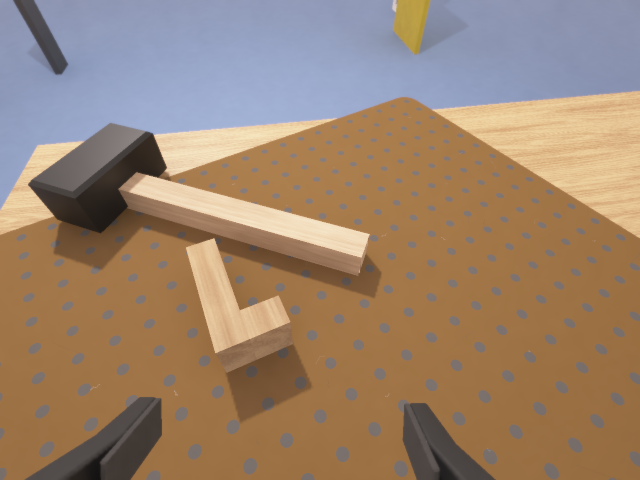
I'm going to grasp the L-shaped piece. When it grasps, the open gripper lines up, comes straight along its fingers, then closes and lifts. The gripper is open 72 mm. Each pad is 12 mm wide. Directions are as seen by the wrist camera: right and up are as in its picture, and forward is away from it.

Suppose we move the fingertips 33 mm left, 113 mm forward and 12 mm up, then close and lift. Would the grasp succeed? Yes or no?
Yes

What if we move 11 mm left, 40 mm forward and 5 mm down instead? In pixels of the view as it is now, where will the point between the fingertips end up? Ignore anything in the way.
(265, 379)

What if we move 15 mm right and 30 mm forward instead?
(330, 378)
